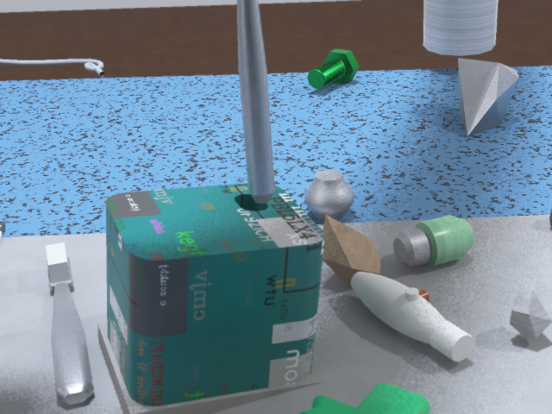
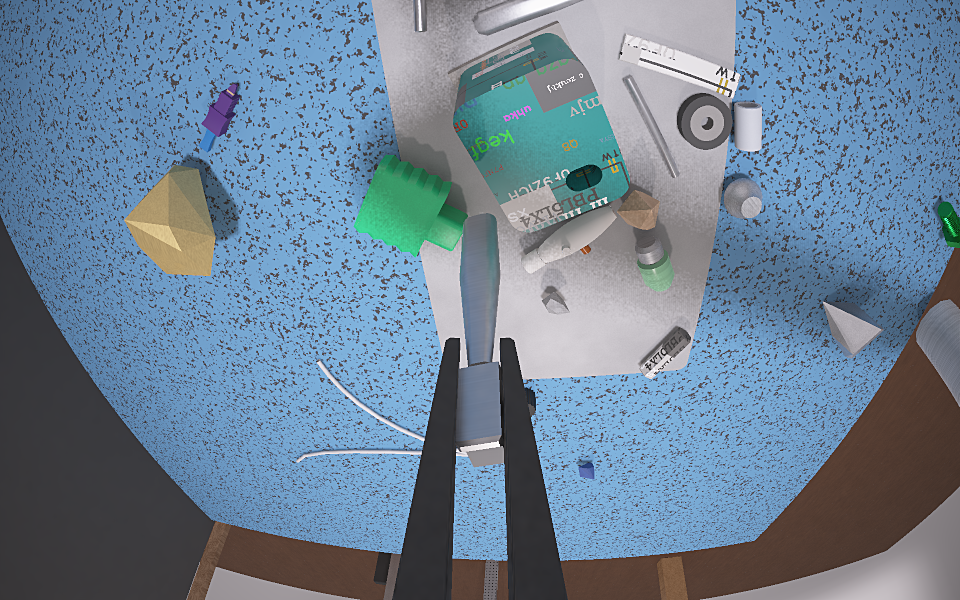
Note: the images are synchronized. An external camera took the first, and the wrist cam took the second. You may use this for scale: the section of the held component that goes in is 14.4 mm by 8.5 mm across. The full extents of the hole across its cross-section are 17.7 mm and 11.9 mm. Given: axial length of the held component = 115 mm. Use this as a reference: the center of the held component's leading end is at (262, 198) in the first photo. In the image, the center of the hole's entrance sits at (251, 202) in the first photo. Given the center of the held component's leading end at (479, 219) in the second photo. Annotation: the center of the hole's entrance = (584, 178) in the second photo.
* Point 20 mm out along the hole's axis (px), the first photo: (254, 155)
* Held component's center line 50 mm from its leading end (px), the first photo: (251, 53)
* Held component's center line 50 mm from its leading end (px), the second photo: (479, 285)
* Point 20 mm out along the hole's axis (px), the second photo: (592, 200)
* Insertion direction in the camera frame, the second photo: [0.01, -0.69, 0.72]
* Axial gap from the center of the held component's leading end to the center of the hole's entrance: 22 mm
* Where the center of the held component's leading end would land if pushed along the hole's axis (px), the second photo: (480, 193)
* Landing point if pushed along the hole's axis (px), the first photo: (258, 256)
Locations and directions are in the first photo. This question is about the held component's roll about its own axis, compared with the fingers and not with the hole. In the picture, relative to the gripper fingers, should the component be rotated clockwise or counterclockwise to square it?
It should be rotated clockwise.
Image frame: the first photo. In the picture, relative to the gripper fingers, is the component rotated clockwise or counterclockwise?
It's rotated counterclockwise.
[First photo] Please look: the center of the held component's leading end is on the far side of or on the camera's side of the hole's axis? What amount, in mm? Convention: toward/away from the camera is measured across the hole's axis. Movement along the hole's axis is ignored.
Camera's side, 49 mm
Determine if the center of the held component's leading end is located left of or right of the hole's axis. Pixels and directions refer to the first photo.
Right
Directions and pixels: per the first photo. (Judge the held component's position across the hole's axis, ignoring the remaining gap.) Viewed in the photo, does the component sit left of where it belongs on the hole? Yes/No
No
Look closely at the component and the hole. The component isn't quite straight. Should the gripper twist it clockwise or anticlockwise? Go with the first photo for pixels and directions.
anticlockwise
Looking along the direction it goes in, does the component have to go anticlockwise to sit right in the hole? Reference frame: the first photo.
Yes
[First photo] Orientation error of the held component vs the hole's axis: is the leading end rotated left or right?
Right
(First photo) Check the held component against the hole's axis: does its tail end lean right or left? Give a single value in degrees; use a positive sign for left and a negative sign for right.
7
